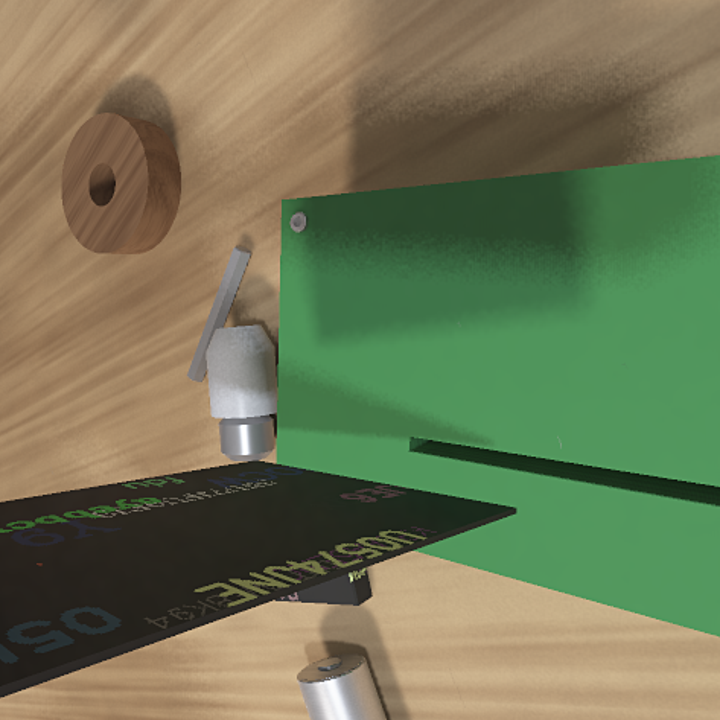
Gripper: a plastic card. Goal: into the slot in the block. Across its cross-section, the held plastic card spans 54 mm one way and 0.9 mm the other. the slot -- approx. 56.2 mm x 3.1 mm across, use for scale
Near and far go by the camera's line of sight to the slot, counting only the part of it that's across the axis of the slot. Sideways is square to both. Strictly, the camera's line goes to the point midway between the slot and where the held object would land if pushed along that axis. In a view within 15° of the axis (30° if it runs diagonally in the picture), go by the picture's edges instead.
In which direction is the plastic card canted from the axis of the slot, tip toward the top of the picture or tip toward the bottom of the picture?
down
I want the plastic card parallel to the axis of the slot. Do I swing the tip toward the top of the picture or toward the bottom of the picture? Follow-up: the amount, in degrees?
up, 7°
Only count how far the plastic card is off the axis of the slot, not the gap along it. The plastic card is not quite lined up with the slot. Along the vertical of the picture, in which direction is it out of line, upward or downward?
Upward
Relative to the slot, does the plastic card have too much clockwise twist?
No.
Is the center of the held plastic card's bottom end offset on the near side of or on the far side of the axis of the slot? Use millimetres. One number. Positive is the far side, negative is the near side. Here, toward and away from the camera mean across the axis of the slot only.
+19
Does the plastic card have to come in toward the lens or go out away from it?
in
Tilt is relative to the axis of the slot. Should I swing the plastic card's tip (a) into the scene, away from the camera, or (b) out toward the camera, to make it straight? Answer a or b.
a
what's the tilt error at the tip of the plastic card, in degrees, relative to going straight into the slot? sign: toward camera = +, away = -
+3°
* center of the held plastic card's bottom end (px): (365, 482)
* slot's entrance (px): (552, 468)
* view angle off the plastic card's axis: 37°
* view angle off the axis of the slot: 20°
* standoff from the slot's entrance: 28 mm
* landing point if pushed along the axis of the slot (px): (432, 453)
